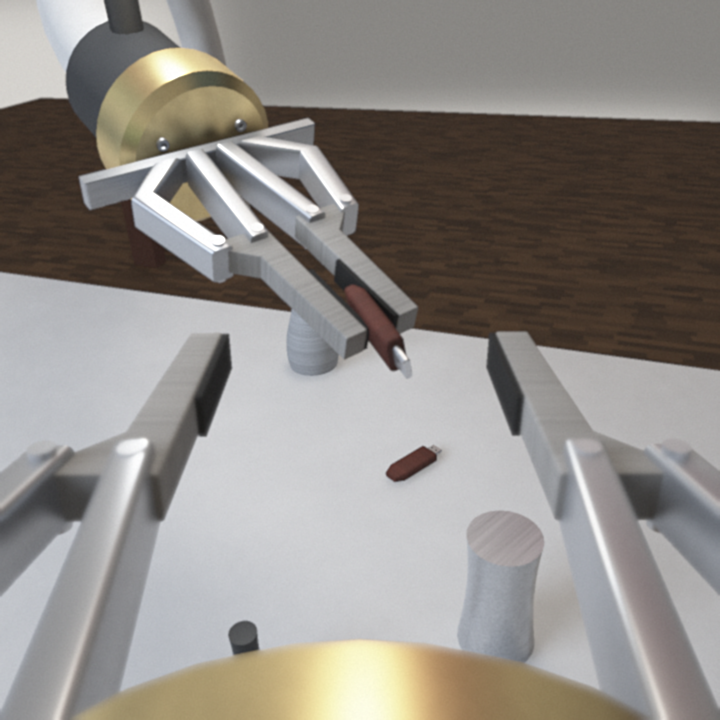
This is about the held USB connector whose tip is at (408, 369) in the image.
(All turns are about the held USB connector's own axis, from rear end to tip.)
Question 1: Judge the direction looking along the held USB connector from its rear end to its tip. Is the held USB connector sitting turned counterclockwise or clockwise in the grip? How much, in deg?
12.9° clockwise
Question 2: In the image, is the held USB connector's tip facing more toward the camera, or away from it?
toward
